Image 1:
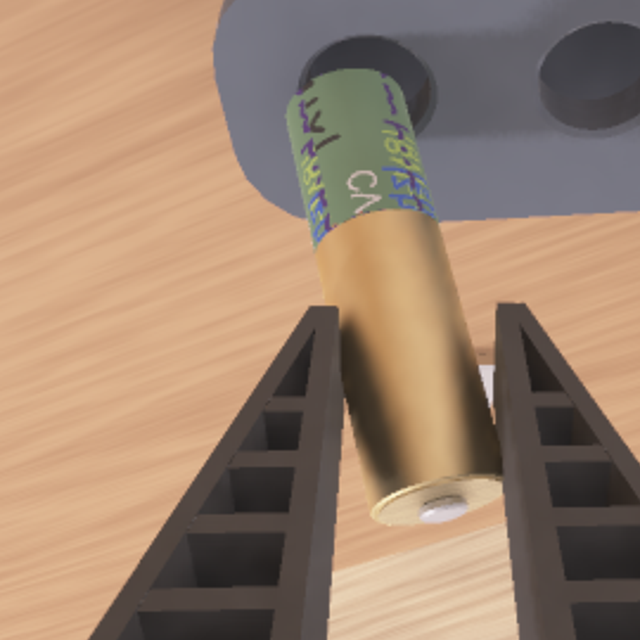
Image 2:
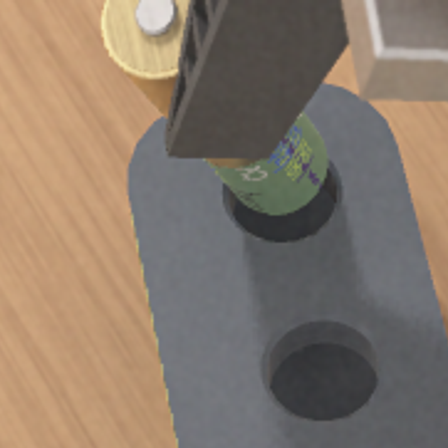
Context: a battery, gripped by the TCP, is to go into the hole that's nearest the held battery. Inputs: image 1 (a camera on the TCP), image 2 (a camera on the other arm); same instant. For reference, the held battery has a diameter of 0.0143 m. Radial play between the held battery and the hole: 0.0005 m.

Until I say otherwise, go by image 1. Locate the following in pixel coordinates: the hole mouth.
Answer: (367, 96)
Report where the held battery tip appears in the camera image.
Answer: (344, 107)
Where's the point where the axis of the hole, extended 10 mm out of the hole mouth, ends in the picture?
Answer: (366, 148)
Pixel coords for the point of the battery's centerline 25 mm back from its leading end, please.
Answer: (388, 286)
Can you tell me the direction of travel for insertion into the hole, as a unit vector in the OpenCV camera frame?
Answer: [-0.02, -0.77, 0.64]
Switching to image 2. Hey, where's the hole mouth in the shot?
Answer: (282, 191)
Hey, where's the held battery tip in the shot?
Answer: (278, 165)
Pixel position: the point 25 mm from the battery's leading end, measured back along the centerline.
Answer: (225, 98)
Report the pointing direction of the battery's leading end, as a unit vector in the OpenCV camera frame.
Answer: [0.21, 0.08, 0.97]
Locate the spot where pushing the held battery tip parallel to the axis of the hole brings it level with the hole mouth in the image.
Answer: (279, 175)
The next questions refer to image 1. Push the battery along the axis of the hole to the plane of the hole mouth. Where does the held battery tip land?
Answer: (345, 96)
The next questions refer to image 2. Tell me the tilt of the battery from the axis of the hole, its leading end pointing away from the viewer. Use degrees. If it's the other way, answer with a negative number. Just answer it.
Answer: +13.2
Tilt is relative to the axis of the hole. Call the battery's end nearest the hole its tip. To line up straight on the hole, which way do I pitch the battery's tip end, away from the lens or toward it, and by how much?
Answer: Toward the lens, 13.2°
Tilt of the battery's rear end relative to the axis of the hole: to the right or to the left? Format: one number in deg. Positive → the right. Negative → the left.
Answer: -13.8
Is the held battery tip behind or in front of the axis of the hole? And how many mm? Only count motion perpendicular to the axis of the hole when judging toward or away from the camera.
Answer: behind, 2.7 mm
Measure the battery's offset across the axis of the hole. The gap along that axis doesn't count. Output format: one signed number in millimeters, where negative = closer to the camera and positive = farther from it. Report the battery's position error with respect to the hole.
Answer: 2.7
